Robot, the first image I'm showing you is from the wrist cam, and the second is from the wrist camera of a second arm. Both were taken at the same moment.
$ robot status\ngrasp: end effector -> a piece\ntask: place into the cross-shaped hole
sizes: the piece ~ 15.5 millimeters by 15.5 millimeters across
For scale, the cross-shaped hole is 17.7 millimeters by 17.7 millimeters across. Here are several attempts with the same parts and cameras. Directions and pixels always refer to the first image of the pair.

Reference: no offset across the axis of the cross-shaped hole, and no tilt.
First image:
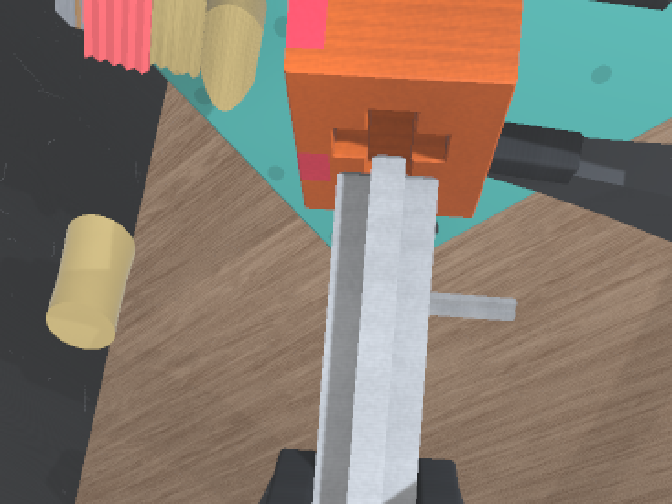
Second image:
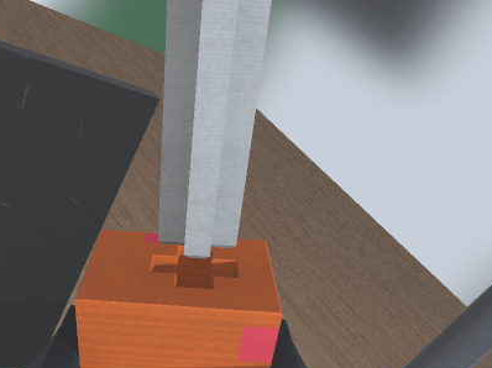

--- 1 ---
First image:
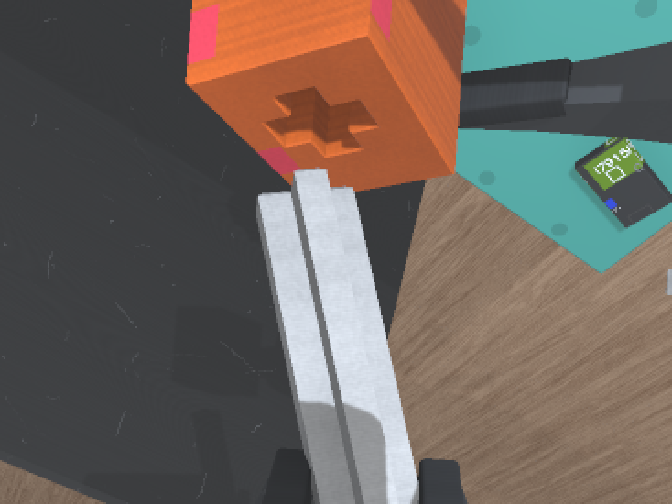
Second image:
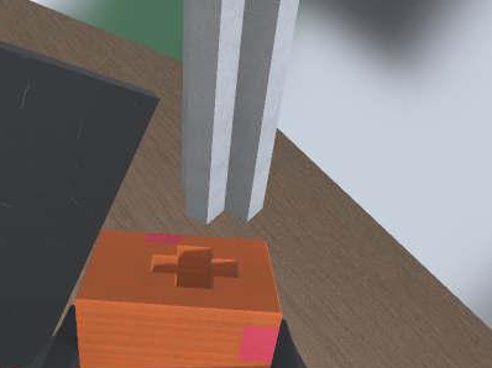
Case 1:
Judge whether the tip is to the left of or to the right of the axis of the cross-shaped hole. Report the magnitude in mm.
left, 1.9 mm

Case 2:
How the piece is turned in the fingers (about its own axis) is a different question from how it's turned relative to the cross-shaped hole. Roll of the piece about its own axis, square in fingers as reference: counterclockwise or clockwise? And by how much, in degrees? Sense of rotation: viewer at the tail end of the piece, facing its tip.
clockwise, 10.8°

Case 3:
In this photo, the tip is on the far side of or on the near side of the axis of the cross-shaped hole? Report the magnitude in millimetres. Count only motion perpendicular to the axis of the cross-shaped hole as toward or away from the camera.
near side, 3.4 mm

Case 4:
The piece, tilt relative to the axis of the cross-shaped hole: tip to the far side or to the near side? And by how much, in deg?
far side, 6.6°

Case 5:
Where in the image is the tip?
(303, 195)

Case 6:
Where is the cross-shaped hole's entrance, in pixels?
(320, 125)

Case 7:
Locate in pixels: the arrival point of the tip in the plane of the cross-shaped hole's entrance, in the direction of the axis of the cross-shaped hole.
(309, 111)

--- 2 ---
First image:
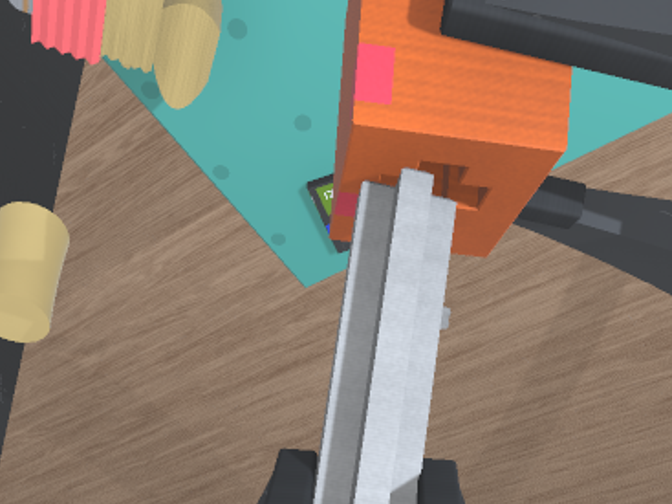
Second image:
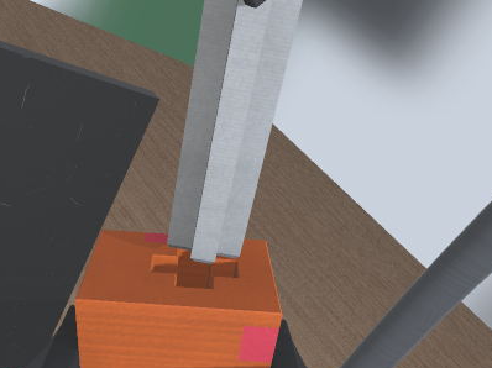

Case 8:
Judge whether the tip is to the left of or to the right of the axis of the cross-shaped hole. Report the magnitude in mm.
left, 3.9 mm

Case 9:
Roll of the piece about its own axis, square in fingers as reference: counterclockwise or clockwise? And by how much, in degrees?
clockwise, 9.4°

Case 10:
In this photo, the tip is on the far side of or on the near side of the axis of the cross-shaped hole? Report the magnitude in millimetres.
near side, 2.2 mm

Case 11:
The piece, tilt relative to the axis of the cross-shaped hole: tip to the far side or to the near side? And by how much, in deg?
far side, 6.3°

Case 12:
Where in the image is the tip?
(407, 195)

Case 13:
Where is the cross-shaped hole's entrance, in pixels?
(431, 193)

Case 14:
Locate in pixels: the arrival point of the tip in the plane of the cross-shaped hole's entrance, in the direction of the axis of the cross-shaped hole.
(407, 185)

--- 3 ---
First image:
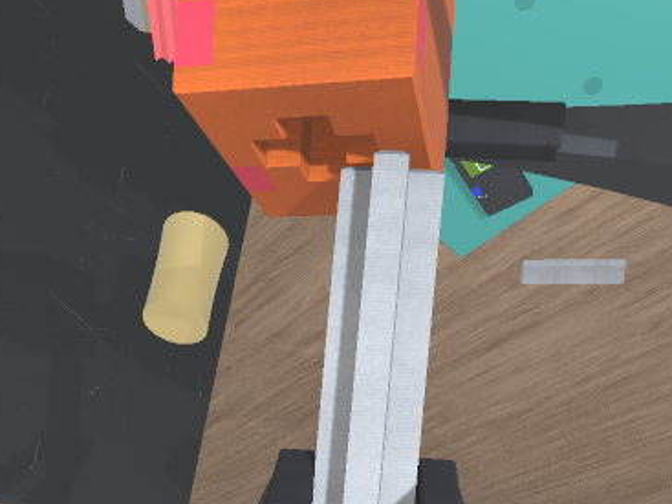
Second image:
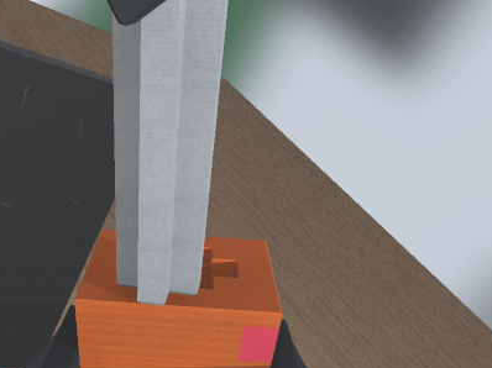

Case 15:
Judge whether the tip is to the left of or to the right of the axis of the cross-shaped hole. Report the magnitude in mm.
right, 11.7 mm

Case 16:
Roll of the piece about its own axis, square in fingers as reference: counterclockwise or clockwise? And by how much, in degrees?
counterclockwise, 3.8°

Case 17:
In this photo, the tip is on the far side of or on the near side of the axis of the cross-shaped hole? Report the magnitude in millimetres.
far side, 4.3 mm

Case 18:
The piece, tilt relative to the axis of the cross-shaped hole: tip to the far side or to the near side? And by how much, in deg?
near side, 0.4°

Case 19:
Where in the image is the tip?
(393, 173)

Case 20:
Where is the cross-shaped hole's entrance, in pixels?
(316, 151)

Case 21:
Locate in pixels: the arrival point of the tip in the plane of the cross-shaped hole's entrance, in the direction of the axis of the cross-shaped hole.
(393, 170)
